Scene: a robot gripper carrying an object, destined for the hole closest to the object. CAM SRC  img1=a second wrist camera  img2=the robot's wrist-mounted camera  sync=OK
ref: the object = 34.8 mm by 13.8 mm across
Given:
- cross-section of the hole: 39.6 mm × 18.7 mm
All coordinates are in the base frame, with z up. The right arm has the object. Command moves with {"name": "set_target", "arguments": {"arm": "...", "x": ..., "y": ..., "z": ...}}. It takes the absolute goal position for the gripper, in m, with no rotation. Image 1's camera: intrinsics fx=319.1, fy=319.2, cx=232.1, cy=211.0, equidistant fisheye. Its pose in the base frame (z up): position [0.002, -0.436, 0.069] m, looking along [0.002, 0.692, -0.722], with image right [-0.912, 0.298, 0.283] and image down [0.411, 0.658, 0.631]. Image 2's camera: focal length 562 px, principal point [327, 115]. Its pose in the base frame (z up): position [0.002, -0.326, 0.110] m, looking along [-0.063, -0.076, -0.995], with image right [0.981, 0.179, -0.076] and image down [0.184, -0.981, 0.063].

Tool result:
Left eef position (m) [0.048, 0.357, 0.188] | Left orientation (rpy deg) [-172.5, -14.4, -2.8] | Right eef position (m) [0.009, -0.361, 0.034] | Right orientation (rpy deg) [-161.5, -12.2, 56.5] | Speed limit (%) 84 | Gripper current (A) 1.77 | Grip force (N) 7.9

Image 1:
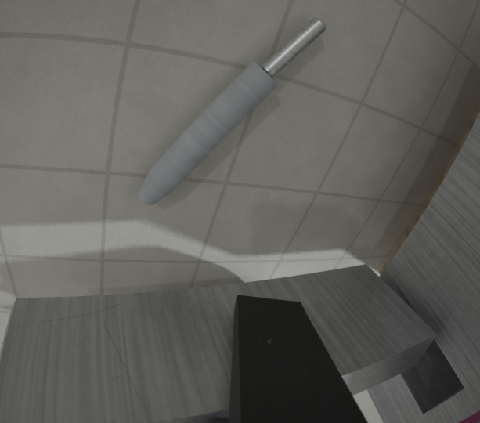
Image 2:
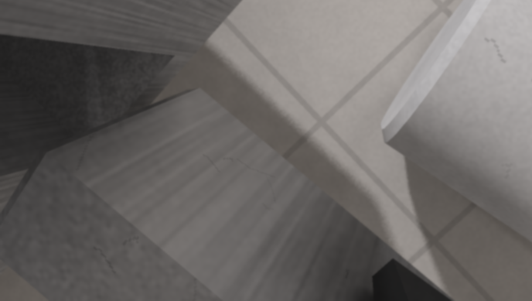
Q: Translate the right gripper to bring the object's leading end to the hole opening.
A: {"name": "set_target", "arguments": {"arm": "right", "x": 0.009, "y": -0.356, "z": 0.047}}

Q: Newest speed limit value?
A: 84%

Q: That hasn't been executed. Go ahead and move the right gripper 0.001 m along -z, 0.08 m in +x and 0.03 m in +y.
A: {"name": "set_target", "arguments": {"arm": "right", "x": 0.089, "y": -0.331, "z": 0.033}}
